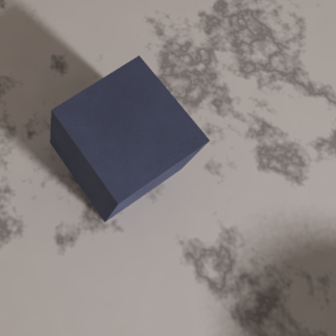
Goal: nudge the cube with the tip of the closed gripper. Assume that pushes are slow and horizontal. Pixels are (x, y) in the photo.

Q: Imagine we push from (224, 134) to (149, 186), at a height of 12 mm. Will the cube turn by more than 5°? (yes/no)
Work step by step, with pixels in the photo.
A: In the photo, it goes mostly left.
The center of mass is at (121, 141). Projected to the push's height, it's at (118, 149).
The push's line passes below the center of mass.
Pushing left, below the center of mass, turns it clockwise.
Answer: yes
